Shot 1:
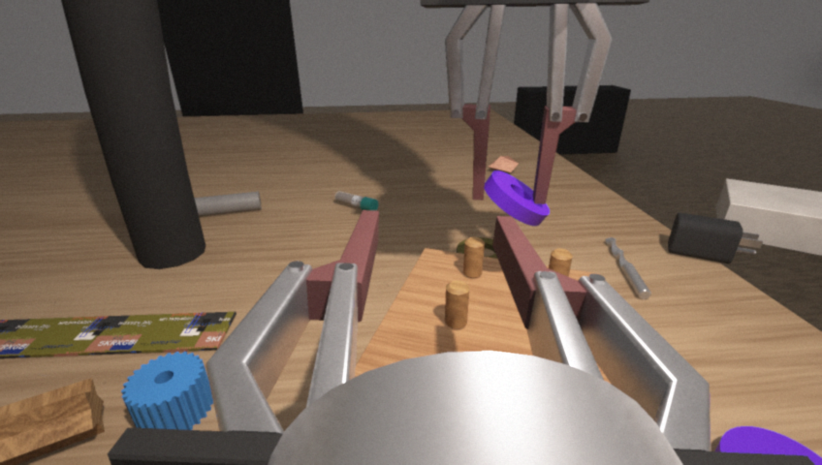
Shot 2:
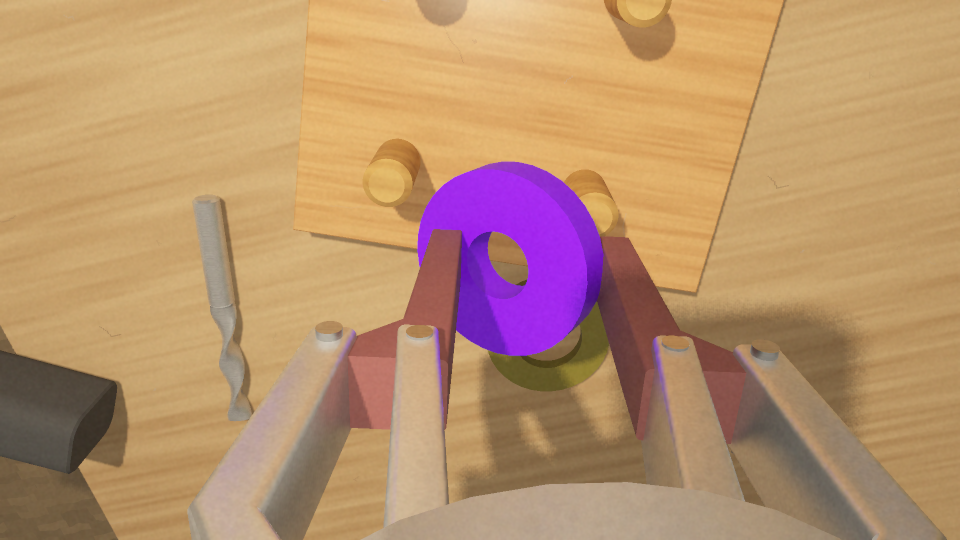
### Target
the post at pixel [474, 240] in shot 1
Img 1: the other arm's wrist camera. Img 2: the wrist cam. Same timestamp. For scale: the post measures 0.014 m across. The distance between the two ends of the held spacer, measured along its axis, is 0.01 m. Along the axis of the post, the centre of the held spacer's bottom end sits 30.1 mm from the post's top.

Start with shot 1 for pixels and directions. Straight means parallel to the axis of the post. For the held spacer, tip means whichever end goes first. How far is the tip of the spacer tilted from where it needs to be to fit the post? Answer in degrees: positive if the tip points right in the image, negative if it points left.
-30.3°
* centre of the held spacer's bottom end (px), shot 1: x=512, y=203
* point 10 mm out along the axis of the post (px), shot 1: x=475, y=227
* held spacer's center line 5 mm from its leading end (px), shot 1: x=516, y=197
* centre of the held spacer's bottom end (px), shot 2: x=516, y=253
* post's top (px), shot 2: x=594, y=218
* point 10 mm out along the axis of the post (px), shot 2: x=599, y=230
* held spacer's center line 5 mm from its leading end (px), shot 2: x=506, y=259
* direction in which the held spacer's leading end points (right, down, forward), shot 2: [0.51, -0.30, 0.80]
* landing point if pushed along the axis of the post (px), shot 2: x=513, y=214
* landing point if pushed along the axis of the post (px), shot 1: x=507, y=242

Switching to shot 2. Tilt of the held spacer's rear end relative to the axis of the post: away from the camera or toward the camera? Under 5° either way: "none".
toward

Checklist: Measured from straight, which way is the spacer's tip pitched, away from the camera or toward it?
The tip is pitched 10.1° away from the camera.
